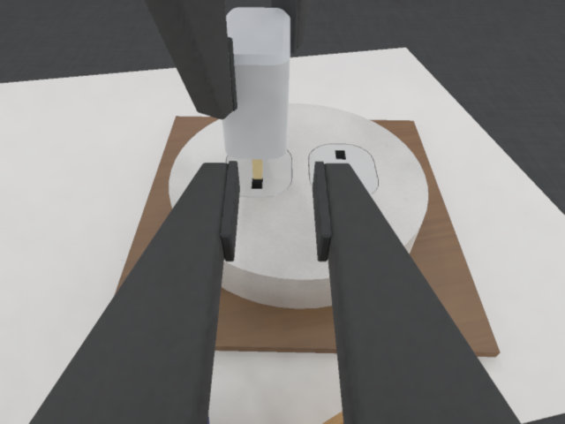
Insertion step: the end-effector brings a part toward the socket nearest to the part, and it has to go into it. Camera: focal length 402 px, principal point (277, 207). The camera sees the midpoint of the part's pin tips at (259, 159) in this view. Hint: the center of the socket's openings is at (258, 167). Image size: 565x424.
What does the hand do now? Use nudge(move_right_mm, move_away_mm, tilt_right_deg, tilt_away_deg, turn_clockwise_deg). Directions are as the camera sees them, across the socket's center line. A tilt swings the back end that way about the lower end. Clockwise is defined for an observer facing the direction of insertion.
nudge(-0.4, -0.1, 0, 0, 0)
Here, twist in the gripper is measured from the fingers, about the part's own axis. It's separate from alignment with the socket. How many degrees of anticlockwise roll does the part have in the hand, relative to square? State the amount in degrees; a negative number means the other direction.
25
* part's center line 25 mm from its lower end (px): (257, 113)
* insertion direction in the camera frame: [-0.01, 0.69, 0.72]
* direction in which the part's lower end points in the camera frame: [-0.01, 0.69, 0.72]
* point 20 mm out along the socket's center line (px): (257, 133)
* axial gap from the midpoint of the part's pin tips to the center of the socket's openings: 5.3 mm
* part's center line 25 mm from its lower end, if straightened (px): (257, 113)
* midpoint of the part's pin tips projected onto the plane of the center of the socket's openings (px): (259, 167)
